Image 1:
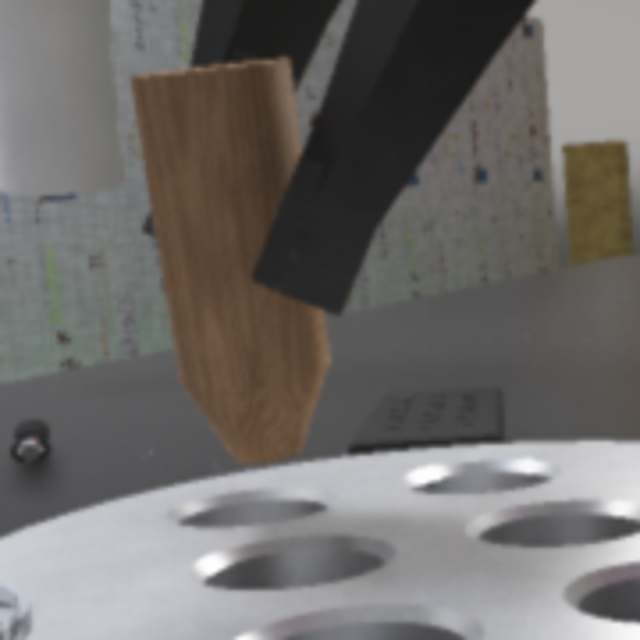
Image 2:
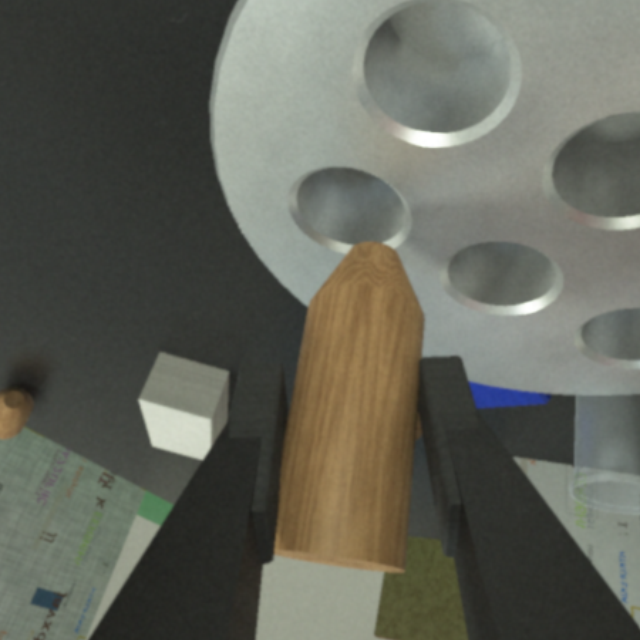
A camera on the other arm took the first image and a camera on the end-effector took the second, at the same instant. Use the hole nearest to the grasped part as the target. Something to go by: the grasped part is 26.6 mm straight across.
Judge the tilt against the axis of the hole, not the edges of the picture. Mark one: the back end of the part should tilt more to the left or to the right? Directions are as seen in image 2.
left
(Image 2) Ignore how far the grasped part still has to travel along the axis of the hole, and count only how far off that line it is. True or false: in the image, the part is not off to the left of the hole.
True
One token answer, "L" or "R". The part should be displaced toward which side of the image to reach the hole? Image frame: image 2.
L
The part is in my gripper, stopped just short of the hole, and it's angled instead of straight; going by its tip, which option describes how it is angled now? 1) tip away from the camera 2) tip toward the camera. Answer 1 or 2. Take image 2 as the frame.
2
